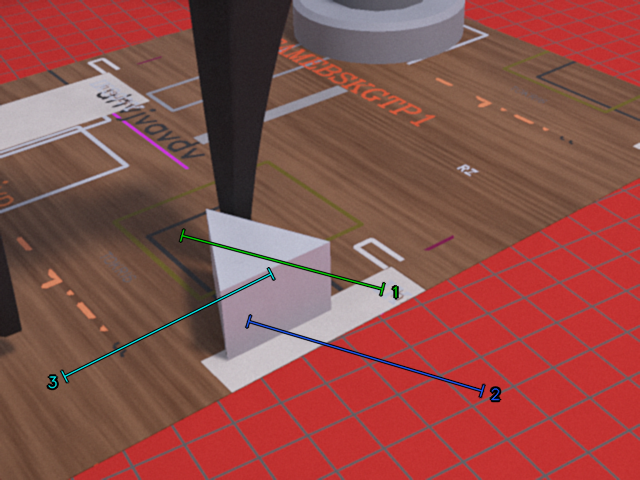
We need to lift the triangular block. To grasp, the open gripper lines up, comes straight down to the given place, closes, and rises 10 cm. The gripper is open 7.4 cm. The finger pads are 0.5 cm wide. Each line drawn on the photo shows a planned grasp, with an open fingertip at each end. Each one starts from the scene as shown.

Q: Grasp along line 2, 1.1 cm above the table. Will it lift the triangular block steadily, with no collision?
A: No

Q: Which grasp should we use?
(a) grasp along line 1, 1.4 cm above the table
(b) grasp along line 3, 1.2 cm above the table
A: (a)

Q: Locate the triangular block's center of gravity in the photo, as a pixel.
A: (254, 280)
